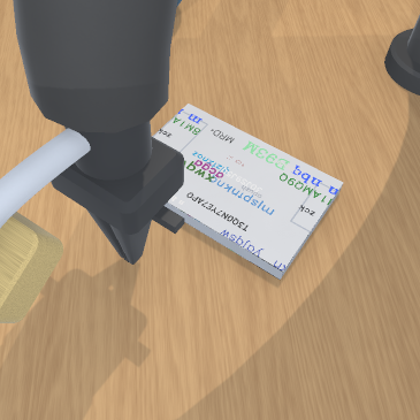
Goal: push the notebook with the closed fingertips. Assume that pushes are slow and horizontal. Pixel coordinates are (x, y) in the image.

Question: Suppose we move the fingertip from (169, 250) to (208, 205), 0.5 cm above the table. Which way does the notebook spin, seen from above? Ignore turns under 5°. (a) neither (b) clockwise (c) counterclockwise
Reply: a
